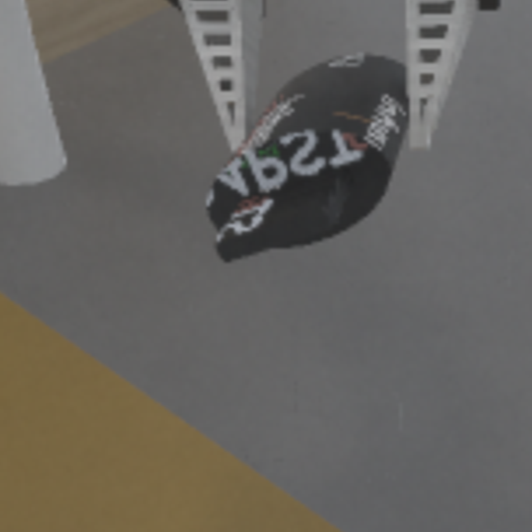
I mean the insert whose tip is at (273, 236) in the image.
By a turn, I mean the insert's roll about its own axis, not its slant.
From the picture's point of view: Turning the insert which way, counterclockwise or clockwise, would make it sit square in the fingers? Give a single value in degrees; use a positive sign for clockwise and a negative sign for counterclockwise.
18

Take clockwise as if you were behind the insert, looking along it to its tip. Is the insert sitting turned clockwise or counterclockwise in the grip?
Clockwise

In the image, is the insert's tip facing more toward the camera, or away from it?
Toward
